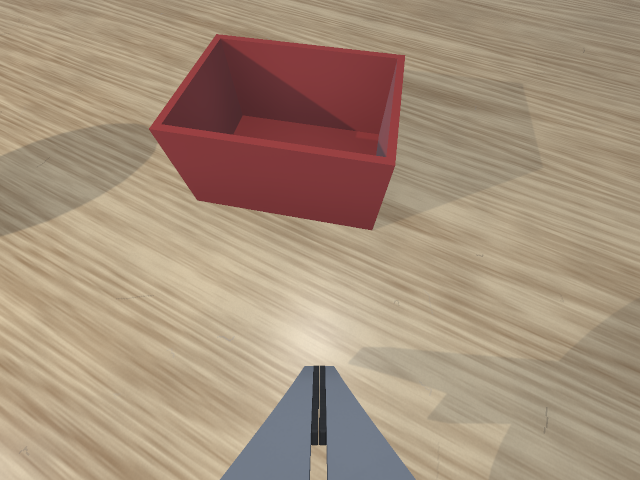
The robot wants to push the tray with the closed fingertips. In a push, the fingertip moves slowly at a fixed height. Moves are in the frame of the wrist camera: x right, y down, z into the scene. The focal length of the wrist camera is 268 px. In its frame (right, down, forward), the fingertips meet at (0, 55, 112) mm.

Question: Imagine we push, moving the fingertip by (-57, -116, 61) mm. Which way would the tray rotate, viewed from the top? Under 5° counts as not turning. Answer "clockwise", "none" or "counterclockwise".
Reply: clockwise
